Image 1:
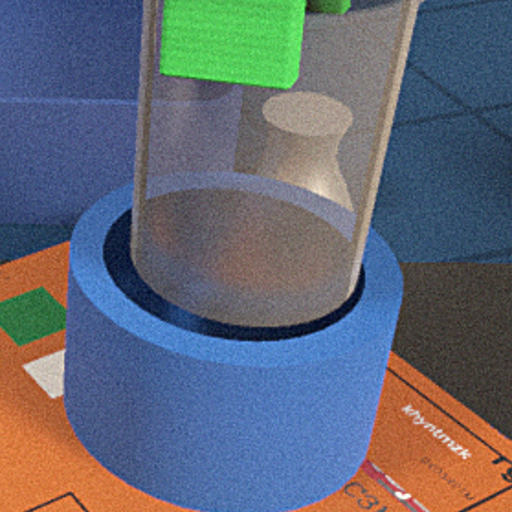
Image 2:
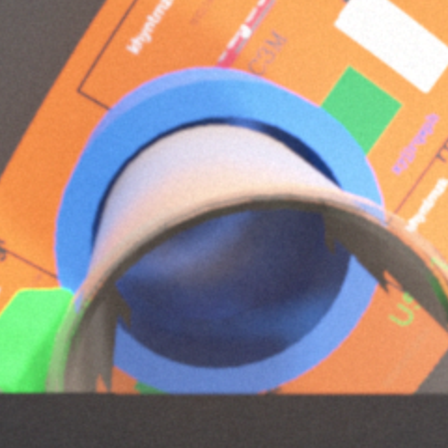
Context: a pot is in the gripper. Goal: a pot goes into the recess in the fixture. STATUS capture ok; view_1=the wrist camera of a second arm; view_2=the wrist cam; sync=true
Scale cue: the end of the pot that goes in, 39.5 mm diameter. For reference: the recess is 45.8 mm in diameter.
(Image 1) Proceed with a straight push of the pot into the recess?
Yes. It's lined up and straight, so slide it straight in.
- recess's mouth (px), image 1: (230, 258)
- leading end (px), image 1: (241, 256)
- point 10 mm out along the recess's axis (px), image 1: (236, 213)
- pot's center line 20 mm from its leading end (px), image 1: (253, 164)
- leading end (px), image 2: (216, 240)
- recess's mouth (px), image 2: (223, 248)
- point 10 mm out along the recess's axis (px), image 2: (230, 266)
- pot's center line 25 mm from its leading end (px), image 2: (233, 290)
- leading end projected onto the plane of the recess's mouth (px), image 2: (216, 240)
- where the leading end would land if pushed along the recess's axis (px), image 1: (241, 257)
